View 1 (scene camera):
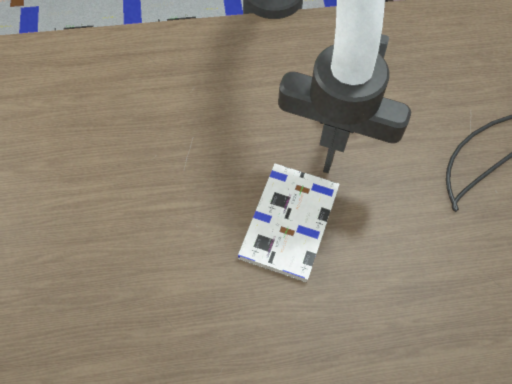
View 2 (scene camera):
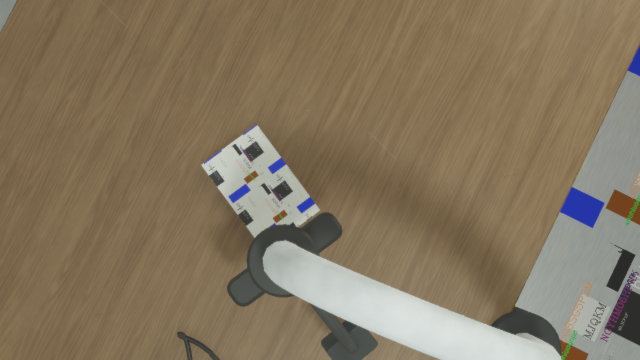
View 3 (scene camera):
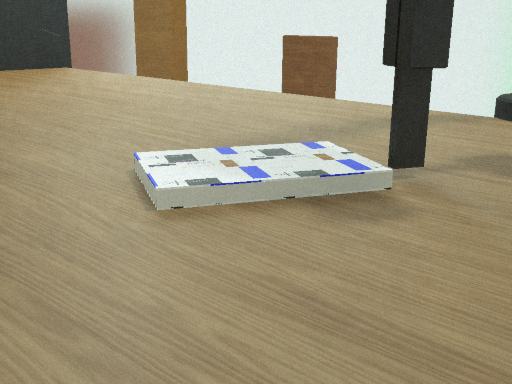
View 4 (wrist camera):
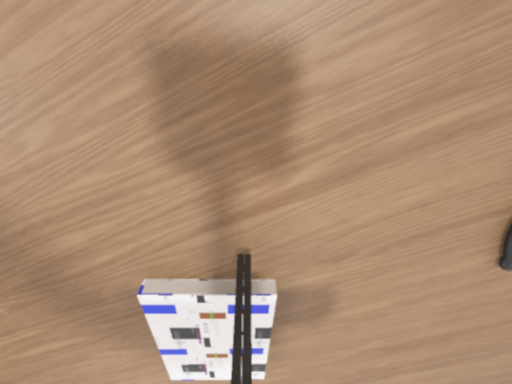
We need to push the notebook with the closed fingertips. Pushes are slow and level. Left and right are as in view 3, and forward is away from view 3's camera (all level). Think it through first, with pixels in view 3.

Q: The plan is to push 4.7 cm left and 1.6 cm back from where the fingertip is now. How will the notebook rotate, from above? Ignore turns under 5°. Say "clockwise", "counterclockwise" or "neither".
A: Center of mass: [256, 170]
Path: [405, 166] to [330, 172]
Looking along the push, its line passes 2.1 cm left of the center of mass.
Pushing on the left turns it clockwise.
Answer: clockwise
